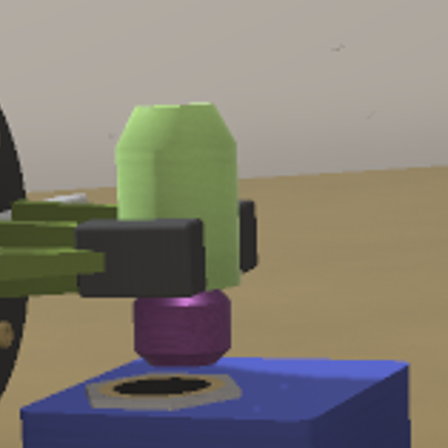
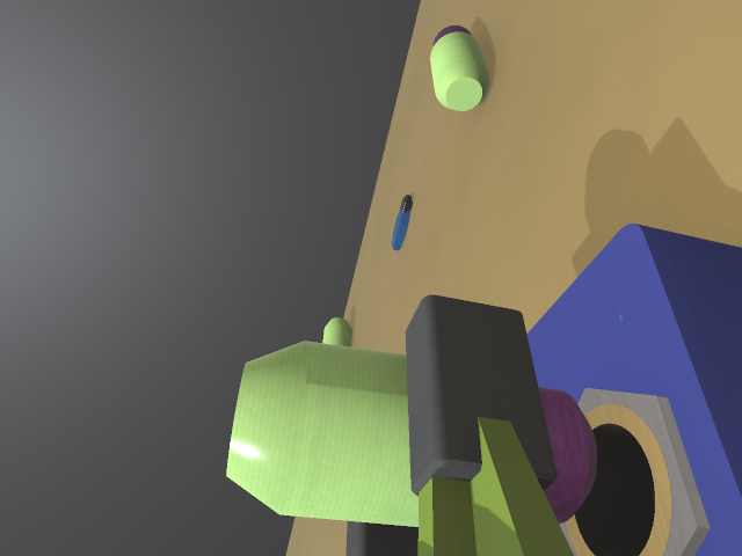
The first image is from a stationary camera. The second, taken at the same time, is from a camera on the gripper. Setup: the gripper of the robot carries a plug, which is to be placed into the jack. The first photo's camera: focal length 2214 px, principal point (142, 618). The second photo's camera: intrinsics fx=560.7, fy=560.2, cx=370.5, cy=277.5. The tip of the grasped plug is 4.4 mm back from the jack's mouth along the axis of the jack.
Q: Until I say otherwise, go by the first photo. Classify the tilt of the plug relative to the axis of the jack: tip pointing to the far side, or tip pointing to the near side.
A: near side
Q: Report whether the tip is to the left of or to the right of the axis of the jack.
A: right
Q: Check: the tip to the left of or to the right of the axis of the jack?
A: right
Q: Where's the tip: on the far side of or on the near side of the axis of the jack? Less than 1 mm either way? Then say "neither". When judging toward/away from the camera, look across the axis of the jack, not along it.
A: near side
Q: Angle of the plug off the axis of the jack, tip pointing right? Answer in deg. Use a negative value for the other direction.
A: -0.8
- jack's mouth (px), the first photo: (161, 386)
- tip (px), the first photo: (183, 363)
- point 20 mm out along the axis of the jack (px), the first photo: (156, 277)
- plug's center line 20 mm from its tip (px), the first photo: (179, 252)
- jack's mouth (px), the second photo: (608, 491)
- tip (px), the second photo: (572, 456)
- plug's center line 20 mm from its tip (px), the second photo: (433, 440)
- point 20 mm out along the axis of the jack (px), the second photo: (470, 474)
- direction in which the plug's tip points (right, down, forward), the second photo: [0.98, 0.15, 0.15]
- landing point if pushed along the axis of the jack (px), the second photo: (600, 459)
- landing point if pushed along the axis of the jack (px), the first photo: (184, 386)
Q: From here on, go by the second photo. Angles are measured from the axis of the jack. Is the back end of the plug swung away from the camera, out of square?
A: Yes
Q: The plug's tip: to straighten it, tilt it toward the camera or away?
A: Away, by 2.2°.
